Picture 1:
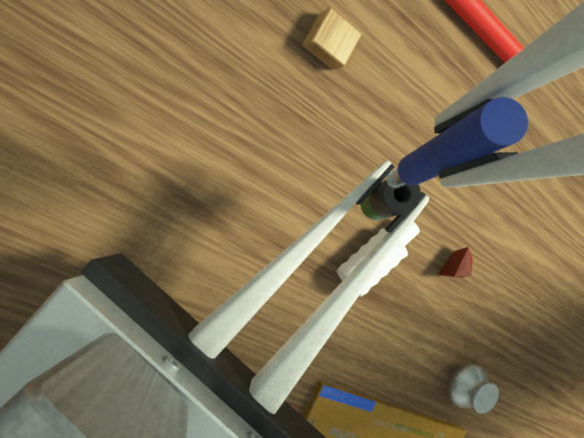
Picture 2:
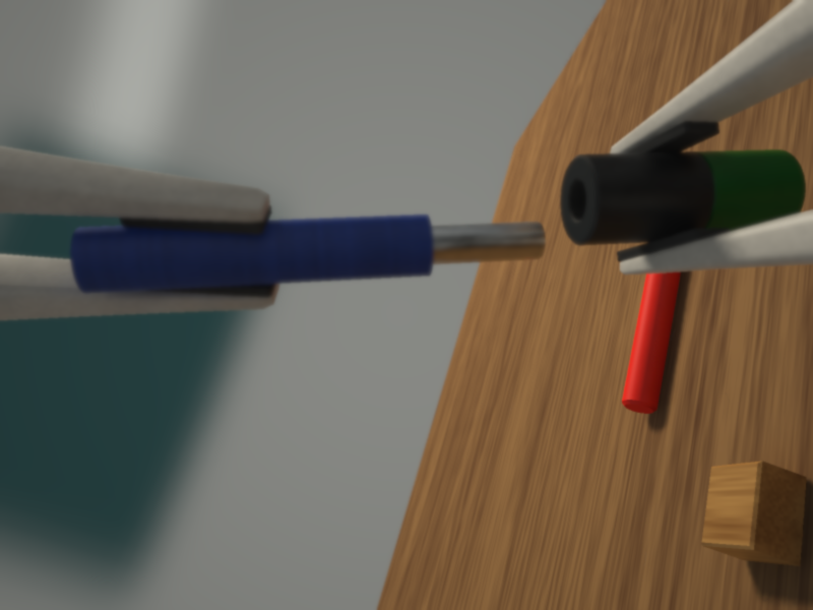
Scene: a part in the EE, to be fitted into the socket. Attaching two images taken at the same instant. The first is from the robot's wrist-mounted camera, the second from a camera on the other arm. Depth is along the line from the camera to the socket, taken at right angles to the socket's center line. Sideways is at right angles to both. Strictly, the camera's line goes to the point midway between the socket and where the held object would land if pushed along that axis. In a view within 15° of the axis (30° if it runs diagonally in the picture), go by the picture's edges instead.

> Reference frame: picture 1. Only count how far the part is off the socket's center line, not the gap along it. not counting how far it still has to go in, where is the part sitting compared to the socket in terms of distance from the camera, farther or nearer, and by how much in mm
nearer, 2 mm

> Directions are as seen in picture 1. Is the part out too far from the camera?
No

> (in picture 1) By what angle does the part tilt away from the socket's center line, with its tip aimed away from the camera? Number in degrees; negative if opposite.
0

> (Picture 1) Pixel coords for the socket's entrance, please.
(402, 193)

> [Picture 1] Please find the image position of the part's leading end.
(394, 179)

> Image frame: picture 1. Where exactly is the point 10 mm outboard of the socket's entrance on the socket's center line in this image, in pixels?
(413, 188)

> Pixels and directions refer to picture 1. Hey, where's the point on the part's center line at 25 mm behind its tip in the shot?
(427, 162)

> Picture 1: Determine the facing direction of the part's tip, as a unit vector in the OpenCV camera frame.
[-0.07, 0.06, 1.00]

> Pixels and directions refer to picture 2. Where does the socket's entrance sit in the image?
(576, 200)

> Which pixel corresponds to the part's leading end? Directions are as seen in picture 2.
(538, 240)

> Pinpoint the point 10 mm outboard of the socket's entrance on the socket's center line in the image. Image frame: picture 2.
(505, 203)

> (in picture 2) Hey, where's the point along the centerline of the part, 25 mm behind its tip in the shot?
(351, 248)

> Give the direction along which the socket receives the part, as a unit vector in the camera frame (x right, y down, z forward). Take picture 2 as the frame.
[0.99, -0.06, 0.13]

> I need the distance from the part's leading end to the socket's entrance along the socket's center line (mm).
6

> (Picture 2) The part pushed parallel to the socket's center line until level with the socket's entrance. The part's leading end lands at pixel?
(581, 238)

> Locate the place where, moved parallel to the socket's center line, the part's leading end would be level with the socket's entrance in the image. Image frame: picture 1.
(388, 182)
